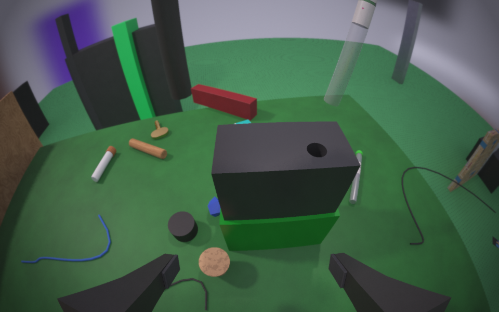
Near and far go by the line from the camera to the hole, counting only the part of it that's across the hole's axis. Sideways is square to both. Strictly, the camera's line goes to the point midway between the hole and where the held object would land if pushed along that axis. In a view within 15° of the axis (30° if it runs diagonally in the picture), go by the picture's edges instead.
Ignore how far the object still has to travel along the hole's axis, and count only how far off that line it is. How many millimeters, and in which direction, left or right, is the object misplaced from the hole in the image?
1.4 mm, right
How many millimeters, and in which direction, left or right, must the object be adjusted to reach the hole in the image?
1.4 mm, left
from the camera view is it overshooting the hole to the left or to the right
to the right
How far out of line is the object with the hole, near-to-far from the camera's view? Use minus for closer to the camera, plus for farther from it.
+5.8 mm
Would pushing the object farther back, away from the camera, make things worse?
Yes
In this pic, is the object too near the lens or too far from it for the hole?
Too far
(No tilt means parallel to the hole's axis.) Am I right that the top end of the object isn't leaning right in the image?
No
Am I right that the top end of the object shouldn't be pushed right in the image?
Yes
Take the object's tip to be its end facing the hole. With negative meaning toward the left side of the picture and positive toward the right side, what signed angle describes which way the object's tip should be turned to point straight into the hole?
+10°
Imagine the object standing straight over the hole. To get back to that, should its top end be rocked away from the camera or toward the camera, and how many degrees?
Toward the camera, 12 degrees.
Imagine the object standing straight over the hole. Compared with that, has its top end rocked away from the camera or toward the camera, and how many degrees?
Away from the camera, 12 degrees.
